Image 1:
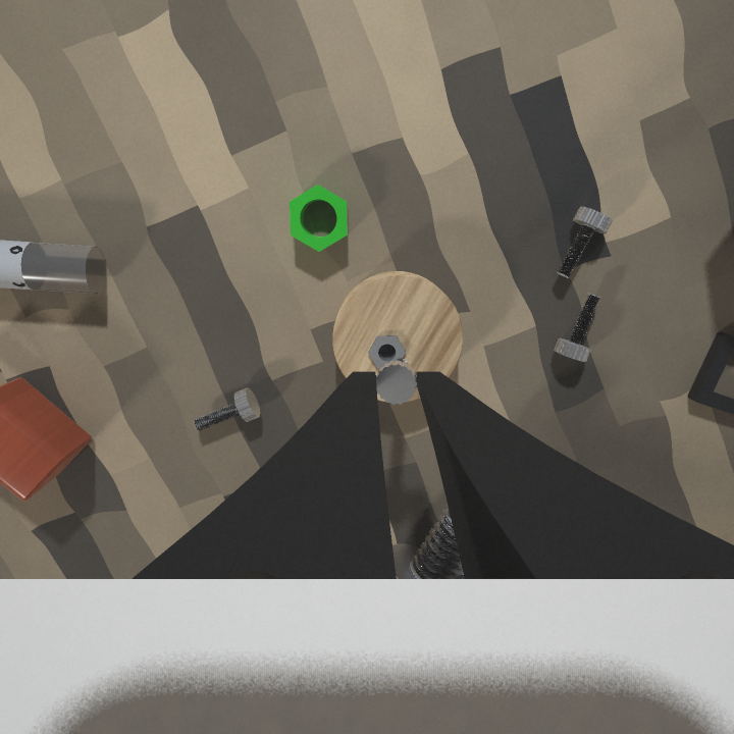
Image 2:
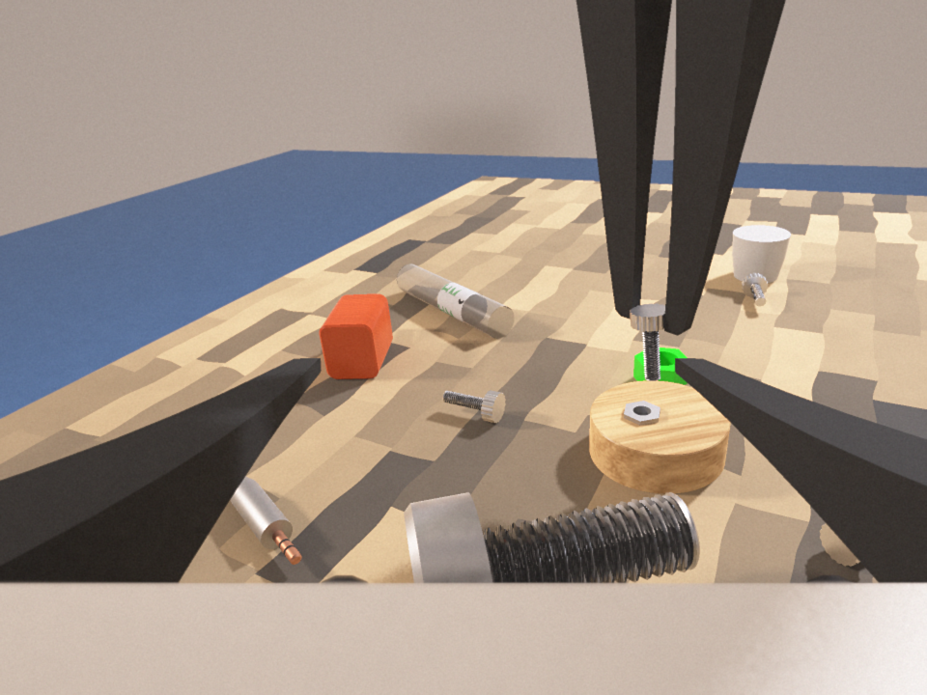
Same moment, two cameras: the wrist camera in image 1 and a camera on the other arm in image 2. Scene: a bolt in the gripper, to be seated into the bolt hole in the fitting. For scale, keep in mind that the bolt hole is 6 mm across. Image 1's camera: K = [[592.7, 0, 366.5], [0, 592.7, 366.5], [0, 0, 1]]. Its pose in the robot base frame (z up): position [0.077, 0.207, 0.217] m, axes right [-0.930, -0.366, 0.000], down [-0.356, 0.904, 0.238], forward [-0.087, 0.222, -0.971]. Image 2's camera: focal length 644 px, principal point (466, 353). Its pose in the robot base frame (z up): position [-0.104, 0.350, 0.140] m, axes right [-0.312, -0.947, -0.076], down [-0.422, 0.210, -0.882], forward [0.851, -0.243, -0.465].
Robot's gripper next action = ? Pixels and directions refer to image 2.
Tilt the bolt's back end 5° to the right and 4° nearer to the camera, pivoting on its leading end. Move the bolt 3 mm to the left and 3 mm further from the camera. Then slide it straight in.
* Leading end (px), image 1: (400, 365)
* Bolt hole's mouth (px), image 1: (387, 352)
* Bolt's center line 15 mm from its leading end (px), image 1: (397, 377)
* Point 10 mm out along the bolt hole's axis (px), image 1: (388, 359)
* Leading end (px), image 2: (652, 378)
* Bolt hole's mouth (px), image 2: (642, 410)
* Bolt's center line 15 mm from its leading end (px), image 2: (650, 335)
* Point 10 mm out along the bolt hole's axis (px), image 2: (643, 385)
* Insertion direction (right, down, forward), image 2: [0.08, 0.88, 0.47]
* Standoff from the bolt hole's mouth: 15 mm
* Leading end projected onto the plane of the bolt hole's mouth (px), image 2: (650, 416)
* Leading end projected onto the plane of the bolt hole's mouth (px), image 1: (398, 355)
